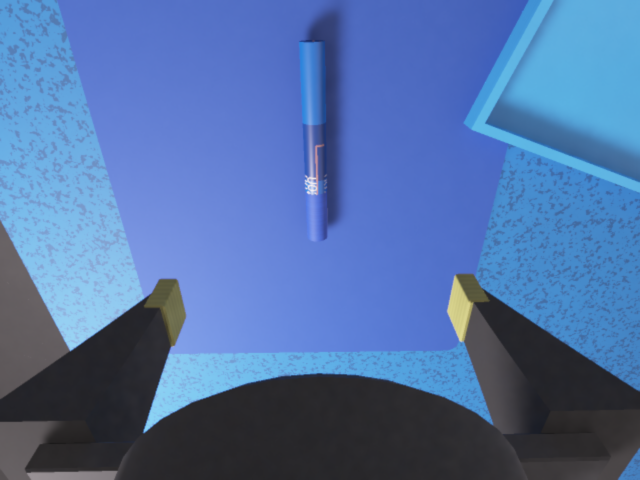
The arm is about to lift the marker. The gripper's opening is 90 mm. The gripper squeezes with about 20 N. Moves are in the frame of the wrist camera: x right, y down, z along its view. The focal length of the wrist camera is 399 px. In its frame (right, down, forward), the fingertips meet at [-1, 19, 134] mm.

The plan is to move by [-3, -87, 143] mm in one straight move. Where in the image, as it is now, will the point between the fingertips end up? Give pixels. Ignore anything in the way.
[314, 142]

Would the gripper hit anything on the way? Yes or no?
No
